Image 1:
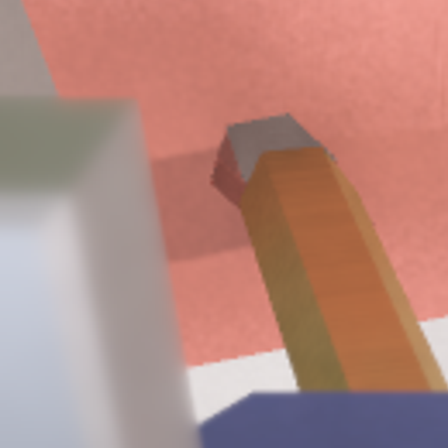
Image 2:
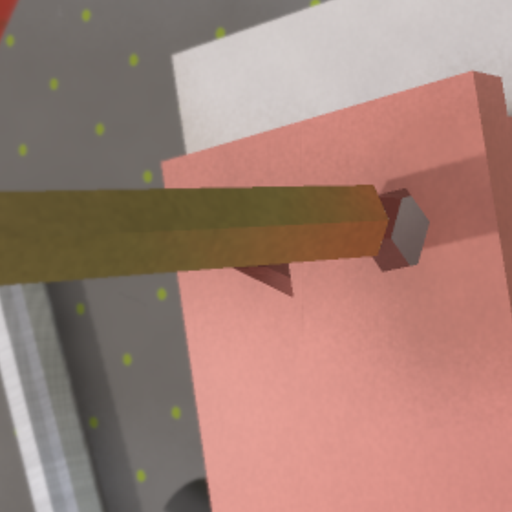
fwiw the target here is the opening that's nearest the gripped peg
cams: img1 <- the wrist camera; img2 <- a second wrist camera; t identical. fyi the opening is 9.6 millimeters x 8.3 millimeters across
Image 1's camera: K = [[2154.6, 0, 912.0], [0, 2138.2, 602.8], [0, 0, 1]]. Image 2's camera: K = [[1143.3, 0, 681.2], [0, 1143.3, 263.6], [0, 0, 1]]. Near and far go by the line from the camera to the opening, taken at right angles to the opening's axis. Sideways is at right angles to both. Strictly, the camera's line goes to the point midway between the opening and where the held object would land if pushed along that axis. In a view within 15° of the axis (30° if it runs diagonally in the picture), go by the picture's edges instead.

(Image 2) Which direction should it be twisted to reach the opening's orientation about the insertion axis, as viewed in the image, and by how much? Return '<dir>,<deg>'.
counterclockwise,10
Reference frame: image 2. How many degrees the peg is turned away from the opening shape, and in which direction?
10° clockwise
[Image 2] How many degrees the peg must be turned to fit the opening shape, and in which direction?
10° counterclockwise
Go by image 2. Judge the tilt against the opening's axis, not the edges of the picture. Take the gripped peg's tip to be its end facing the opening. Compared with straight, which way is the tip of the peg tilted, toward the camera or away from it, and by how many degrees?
Toward the camera, 12°
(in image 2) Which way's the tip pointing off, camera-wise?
Toward the camera.
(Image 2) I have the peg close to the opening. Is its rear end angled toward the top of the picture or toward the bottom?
Bottom
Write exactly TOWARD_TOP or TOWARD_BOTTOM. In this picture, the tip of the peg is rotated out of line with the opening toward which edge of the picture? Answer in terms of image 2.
TOWARD_TOP
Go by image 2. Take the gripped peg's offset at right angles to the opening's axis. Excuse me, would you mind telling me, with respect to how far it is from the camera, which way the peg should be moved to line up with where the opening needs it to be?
Nearer the camera
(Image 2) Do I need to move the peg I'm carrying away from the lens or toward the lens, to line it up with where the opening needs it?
I need to move it toward the lens.
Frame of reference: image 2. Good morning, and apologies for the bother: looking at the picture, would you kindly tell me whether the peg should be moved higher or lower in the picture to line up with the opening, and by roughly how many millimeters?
Lower, by 1 mm
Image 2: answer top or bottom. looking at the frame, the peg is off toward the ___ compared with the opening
top
